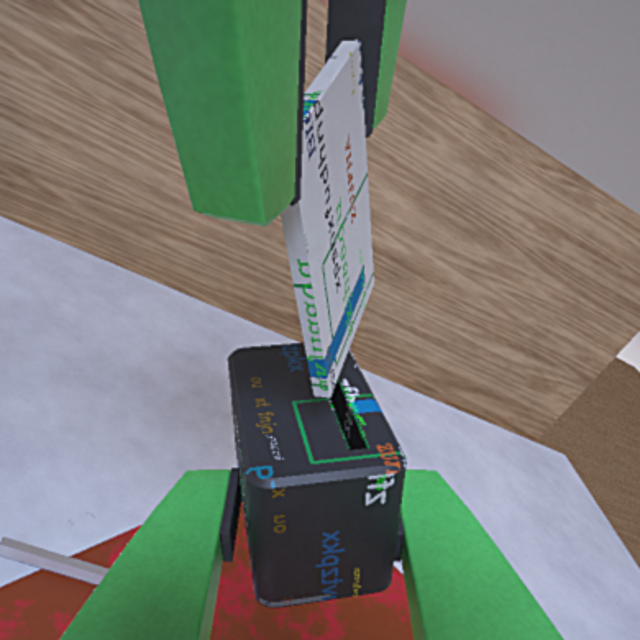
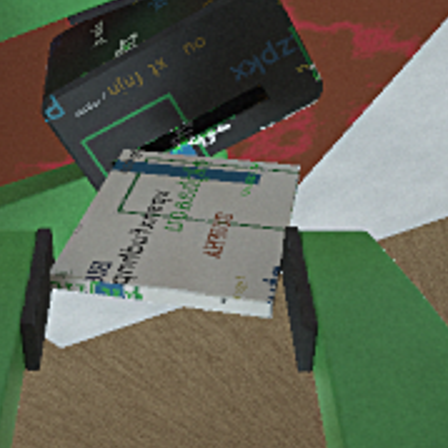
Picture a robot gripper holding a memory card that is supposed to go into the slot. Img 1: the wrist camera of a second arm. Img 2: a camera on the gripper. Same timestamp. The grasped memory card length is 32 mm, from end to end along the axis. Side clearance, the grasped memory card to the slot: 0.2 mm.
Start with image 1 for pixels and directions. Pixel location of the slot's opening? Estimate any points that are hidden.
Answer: [338, 399]
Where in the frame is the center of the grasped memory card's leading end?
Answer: [346, 336]
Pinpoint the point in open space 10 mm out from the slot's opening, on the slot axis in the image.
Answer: [341, 337]
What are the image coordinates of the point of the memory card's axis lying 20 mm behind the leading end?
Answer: [331, 201]
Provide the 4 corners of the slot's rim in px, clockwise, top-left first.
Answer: [314, 361], [329, 359], [368, 447], [350, 449]
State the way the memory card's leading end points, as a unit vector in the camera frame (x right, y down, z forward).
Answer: [0.13, 0.63, 0.77]
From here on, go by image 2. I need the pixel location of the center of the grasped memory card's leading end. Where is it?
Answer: [210, 163]
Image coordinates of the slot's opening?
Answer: [189, 131]
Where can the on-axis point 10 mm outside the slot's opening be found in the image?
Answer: [195, 165]
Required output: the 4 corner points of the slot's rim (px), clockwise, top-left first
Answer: [112, 163], [260, 84], [268, 98], [121, 175]
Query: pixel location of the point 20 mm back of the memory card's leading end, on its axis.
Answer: [180, 238]
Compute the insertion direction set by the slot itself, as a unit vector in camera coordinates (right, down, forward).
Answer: [-0.02, -0.51, 0.86]
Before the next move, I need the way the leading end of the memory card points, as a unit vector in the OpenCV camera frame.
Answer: [0.26, -0.45, 0.85]
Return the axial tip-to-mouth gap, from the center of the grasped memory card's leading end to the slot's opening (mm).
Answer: 9.2
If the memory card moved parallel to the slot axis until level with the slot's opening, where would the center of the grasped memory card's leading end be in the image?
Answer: [203, 132]
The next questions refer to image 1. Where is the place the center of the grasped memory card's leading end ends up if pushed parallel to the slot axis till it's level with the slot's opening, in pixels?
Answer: [344, 392]
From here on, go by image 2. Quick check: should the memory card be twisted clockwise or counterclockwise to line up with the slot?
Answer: counterclockwise
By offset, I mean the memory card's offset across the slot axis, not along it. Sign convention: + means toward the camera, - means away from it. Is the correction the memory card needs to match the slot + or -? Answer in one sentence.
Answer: The correction is +.
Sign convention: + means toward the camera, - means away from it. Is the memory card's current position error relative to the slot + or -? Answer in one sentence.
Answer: The error is -.
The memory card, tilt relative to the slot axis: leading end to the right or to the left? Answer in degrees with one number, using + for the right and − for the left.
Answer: 15
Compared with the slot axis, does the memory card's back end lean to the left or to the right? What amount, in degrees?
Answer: 15 degrees left
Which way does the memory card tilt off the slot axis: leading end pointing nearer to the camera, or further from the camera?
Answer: further
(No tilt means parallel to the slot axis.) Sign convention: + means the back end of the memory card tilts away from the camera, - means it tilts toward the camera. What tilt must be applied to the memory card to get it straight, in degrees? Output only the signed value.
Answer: +6
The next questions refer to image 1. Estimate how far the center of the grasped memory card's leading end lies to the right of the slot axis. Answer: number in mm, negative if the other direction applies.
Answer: 0.8
